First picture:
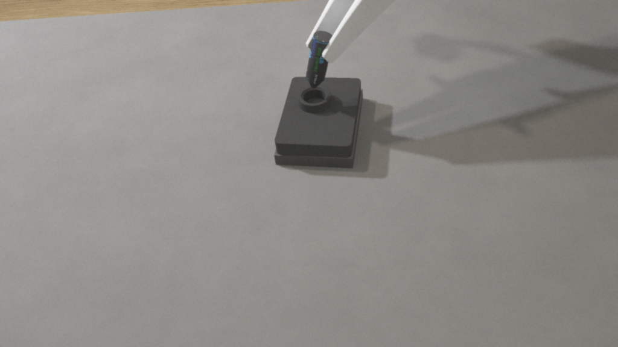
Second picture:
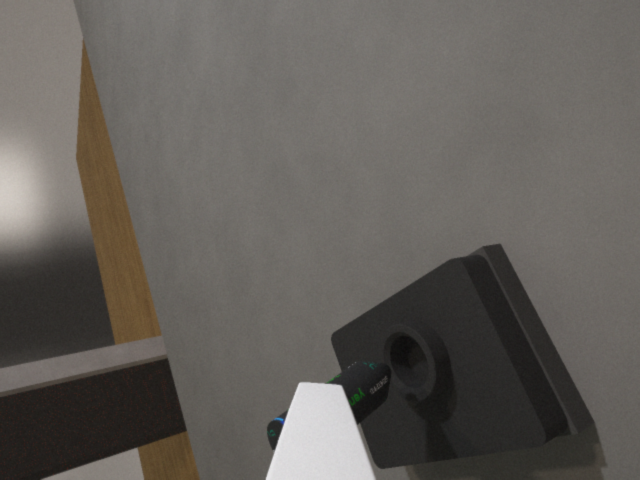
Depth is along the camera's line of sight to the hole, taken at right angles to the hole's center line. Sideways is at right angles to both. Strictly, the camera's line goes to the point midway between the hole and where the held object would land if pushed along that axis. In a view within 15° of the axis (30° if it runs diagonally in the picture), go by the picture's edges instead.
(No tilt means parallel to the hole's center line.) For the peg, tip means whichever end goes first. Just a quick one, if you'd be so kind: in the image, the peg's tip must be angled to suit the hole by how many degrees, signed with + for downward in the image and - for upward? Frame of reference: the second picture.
+13°
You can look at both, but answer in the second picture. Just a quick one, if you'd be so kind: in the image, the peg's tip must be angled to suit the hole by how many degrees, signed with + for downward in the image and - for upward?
+13°
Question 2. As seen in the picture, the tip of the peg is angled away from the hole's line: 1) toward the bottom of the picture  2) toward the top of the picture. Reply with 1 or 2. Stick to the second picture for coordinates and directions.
2
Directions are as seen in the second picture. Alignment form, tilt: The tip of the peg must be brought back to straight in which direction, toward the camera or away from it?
The tip must be brought back 3° toward the camera.
